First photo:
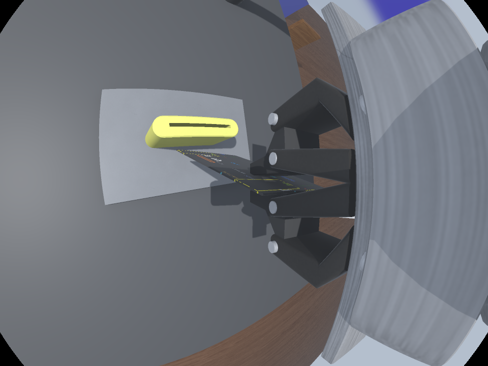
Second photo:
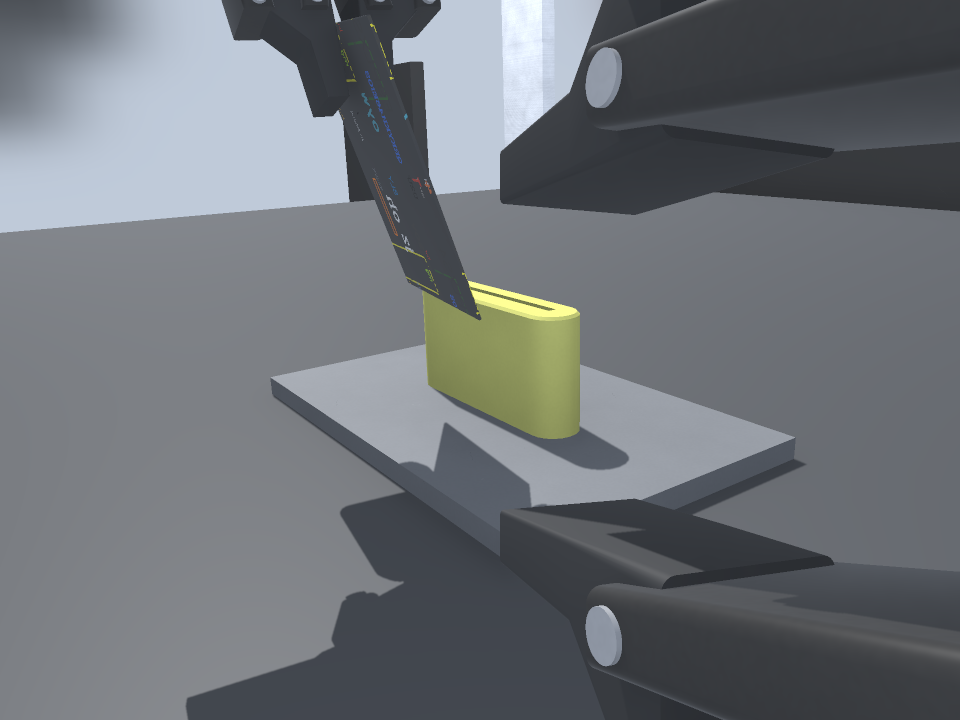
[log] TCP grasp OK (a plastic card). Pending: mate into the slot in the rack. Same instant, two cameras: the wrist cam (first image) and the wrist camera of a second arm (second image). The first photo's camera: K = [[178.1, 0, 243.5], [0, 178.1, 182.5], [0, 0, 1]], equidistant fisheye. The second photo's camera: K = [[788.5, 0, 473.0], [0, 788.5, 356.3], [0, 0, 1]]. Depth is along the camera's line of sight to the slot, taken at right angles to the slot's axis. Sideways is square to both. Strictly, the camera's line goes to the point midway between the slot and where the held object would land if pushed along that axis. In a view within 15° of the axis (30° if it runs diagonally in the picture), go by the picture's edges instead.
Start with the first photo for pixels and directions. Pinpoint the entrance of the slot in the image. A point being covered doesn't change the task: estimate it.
(202, 125)
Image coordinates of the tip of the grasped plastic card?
(208, 153)
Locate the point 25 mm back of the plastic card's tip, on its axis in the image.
(226, 159)
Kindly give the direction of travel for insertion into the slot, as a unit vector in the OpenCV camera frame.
[-0.63, 0.02, 0.78]
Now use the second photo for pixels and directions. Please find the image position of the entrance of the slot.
(499, 295)
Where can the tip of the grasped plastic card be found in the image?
(441, 299)
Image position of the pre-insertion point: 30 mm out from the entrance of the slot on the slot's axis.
(496, 205)
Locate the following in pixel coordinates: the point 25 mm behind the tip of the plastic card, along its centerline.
(414, 228)
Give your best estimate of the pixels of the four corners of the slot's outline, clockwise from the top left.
(450, 284), (457, 283), (556, 309), (548, 310)
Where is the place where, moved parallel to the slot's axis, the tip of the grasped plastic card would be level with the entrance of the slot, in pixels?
(442, 307)
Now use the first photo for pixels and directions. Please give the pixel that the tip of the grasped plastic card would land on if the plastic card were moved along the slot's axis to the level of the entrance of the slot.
(207, 153)
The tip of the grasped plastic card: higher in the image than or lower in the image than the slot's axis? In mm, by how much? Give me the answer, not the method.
22 mm lower
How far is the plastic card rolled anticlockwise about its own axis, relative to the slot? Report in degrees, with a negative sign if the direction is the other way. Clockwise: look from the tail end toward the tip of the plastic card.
-8.0
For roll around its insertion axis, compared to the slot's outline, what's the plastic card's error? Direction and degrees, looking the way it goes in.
Clockwise 8.0°
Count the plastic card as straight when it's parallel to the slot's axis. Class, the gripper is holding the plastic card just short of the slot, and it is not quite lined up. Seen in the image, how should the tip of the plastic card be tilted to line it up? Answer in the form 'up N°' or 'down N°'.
down 18.0°
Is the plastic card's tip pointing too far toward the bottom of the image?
No
